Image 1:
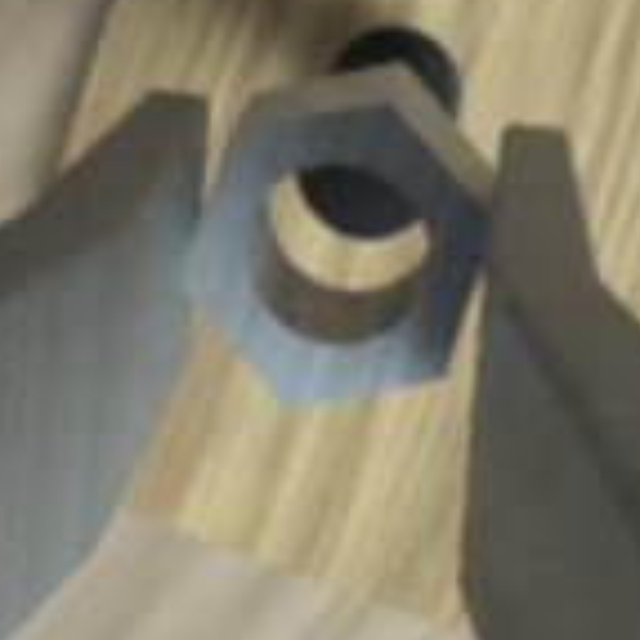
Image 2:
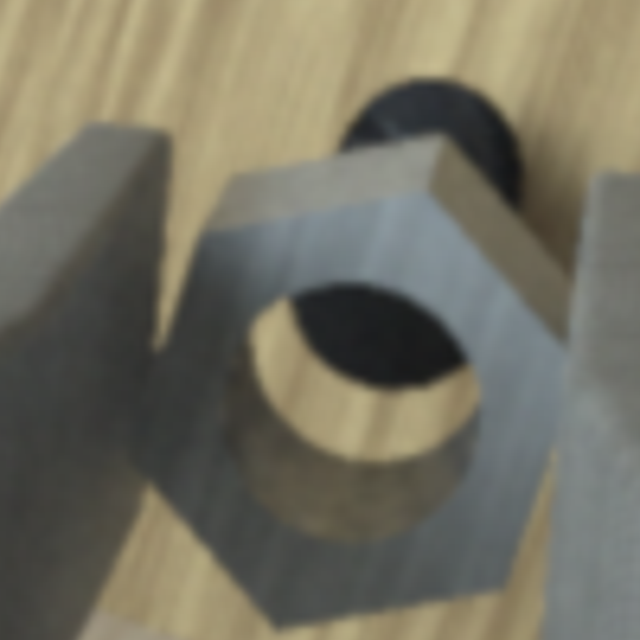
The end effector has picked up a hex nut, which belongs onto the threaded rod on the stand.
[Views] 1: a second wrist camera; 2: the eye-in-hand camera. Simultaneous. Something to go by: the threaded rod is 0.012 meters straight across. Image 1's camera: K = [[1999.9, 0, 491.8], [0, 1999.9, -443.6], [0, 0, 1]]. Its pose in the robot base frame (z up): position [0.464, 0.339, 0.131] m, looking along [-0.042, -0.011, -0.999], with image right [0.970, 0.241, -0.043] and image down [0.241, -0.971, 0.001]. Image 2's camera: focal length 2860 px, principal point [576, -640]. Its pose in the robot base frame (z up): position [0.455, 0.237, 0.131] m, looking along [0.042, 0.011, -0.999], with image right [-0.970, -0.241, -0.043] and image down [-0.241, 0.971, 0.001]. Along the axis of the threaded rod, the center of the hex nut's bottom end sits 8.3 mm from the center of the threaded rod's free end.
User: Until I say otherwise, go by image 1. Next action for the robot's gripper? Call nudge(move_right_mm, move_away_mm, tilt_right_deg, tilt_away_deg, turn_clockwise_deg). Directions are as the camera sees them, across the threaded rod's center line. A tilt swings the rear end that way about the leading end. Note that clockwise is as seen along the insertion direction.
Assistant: nudge(0.0, -0.1, 0, 0, 0)
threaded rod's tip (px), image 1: [367, 168]
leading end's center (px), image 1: [354, 205]
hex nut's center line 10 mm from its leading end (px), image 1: [337, 253]
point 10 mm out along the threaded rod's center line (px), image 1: [352, 210]
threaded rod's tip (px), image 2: [391, 288]
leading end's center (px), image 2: [374, 338]
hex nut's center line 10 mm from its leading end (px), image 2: [351, 410]
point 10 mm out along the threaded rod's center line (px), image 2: [370, 352]
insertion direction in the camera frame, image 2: [0.04, 0.00, 1.00]
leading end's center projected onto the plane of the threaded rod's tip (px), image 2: [392, 285]
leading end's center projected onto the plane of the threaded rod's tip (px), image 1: [366, 170]
